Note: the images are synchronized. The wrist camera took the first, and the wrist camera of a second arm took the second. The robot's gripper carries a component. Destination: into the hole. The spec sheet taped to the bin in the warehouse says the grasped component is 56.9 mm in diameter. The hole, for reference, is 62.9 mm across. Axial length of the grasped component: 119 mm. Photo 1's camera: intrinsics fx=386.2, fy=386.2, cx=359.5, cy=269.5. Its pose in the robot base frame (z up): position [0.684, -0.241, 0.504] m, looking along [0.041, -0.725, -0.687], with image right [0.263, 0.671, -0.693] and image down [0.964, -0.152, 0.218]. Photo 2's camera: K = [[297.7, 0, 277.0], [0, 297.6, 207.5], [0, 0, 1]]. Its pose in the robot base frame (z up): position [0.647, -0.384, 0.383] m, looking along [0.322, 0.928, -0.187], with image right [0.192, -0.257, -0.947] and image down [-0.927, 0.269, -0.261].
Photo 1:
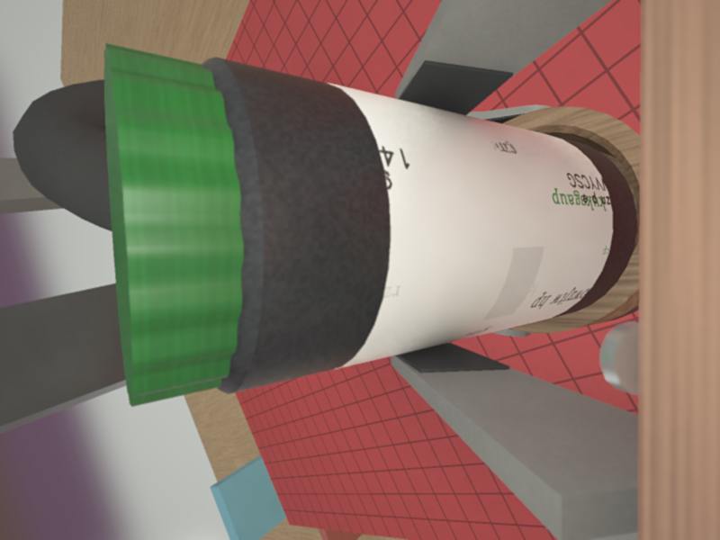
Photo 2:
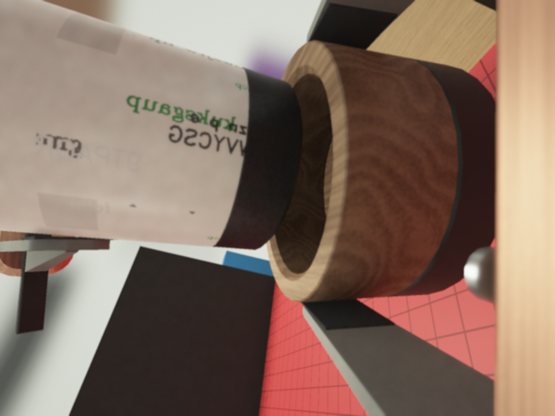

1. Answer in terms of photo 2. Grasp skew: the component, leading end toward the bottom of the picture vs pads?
yes

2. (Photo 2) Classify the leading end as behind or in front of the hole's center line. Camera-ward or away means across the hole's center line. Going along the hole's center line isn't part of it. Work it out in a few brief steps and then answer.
Photo 2: leading end at (265, 168), hole at (288, 176)
Photo 1: leading end at (541, 230), hole at (528, 221)
Let g be the gap along the axis, d the offset away from photo 2's camera, and s the offset downward in photo 2
s ≈ -2.3 mm
In photo 2 it looks 8.0 mm out along the axis: 0.96 g + 0.29 d = 8.0
In photo 1 it looks -4.4 mm out along the axis: 0.42 g - 0.9 d + 0.07 s = -4.4
Solving: g = 6.1 mm, d = 7.5 mm
So: behind

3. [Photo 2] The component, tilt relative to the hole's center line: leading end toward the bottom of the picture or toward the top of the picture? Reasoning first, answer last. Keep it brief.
Leading end at (265, 168)
50 mm back along its center line: (100, 135)
If it were straight, that would be at (104, 157)
The difference has a component of 20.9 px toward the top of the picture
At about 3.48 px/mm, that's 20.9 / 3.48 = 6.0 mm
Its rear end leans asin(6.0 / 50) = 7° that way, so its leading end points toward the bottom of the picture
So: down

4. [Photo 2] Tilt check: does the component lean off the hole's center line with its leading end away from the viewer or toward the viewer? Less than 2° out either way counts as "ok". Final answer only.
away
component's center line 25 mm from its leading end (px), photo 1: (492, 230)
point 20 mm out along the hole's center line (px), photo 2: (226, 172)
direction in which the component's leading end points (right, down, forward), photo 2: [0.91, 0.13, 0.39]
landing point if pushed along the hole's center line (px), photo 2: (282, 169)
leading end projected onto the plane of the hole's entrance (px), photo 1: (548, 231)

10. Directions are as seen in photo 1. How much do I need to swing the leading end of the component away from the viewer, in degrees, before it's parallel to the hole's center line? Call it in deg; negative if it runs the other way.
7

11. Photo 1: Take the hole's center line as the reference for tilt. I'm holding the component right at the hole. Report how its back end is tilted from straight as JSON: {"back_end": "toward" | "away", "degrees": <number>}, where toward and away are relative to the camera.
{"back_end": "away", "degrees": 7}

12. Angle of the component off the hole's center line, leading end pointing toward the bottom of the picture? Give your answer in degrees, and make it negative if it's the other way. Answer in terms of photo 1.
-7
